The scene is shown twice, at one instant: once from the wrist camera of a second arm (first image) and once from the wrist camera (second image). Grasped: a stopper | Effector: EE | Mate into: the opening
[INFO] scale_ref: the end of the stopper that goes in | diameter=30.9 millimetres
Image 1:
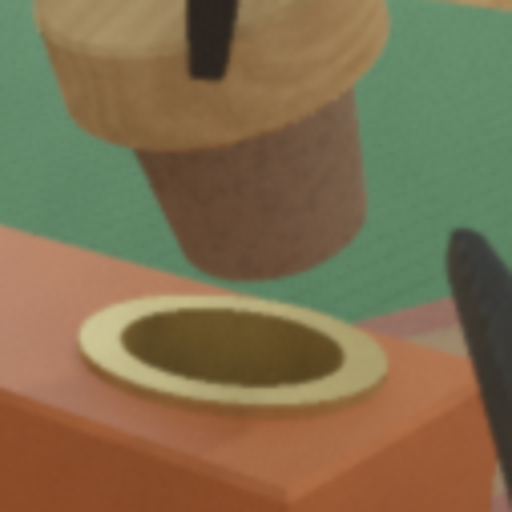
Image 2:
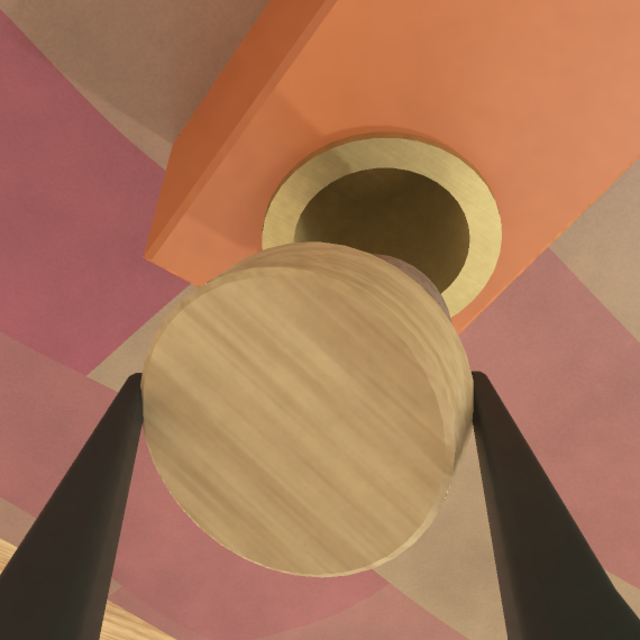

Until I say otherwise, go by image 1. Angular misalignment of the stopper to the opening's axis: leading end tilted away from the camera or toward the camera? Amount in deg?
away, 21 degrees
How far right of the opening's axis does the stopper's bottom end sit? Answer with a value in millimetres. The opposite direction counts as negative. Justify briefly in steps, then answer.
Leading end at (272, 222), opening at (231, 345)
Gap along the axis ≈ 19.2 mm
Pushed straight in, it lands at (261, 351)
Its miss has a component of 30.4 px right
Scale that way ≈ 7.18 px/mm
Offset = 30.4 / 7.18 = 4.2 mm
=> +4.2
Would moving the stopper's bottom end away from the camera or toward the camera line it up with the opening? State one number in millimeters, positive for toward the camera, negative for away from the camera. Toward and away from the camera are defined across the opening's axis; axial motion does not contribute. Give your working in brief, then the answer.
Image 1: leading end at (272, 222), opening at (231, 345)
Image 2: leading end at (375, 329), opening at (381, 245)
Let g be the gap along the axis, d the offset away from image 1's camera, and s the offset to the right in image 1
s ≈ 4.2 mm
In image 1 it looks 17.5 mm out along the axis: 0.94 g + 0.34 d = 17.5
In image 2 it looks -2.1 mm across the axis (right is positive): 0.98 d - 0.18 s = -2.1
Solving: g = 19.1 mm, d = -1.4 mm
=> -1.4
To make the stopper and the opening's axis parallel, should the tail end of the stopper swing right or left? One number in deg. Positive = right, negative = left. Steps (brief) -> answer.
Leading end at (272, 222)
20 mm back along its center line: (237, 104)
If it were straight, that would be at (284, 81)
The difference has a component of 44.6 px left
At about 7.55 px/mm, that's 44.6 / 7.55 = 5.9 mm
Its tail end leans asin(5.9 / 20) = 17° that way, so its leading end points right
=> +17
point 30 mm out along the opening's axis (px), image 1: (247, 142)
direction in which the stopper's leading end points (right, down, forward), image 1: [0.32, 0.81, 0.49]
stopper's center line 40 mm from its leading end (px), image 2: (293, 423)
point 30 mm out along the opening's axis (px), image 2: (390, 352)
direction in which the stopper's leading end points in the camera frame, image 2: [0.33, -0.30, 0.90]
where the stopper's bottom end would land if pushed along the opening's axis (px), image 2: (371, 264)
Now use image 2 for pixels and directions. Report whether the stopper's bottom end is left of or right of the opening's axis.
left
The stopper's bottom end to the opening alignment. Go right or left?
right
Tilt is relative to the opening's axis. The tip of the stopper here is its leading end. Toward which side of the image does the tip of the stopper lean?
Right
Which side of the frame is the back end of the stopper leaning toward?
Left
